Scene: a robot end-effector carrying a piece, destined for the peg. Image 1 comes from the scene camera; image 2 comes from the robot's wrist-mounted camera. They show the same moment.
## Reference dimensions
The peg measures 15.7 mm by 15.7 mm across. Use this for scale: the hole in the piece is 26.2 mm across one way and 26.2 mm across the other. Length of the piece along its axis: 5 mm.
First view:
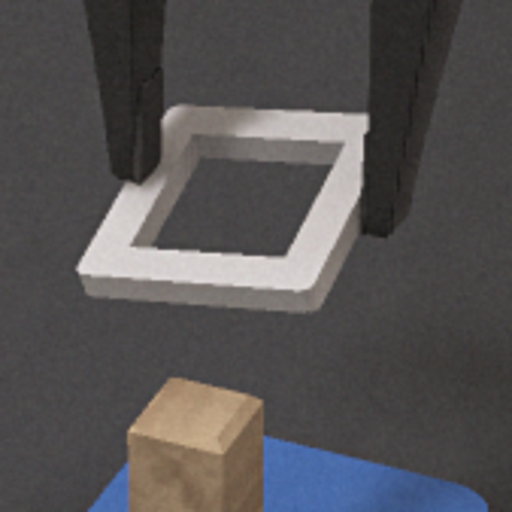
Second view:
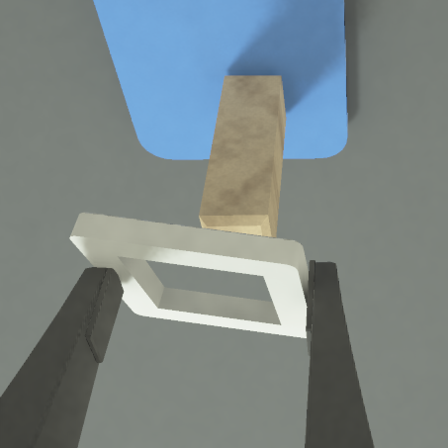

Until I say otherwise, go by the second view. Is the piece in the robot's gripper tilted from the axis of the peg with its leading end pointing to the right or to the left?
right
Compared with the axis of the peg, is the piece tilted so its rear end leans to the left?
yes
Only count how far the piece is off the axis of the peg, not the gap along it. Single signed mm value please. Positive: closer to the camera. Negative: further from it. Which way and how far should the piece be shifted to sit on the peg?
-19
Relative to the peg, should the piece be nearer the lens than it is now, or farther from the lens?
Farther
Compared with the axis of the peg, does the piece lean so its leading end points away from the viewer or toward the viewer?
toward
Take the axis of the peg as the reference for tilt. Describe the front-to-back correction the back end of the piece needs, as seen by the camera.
Leaning toward the camera
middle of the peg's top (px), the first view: (196, 406)
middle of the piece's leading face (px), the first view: (245, 218)
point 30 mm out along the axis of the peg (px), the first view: (195, 236)
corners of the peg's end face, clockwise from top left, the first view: (175, 377), (248, 394), (216, 436), (143, 418)
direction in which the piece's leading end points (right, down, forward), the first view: [0.27, 0.77, 0.58]
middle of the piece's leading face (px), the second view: (212, 270)
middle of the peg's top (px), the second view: (237, 242)
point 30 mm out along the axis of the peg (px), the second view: (222, 354)
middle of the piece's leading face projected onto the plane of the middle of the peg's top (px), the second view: (225, 187)
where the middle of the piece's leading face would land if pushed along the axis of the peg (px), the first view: (245, 343)
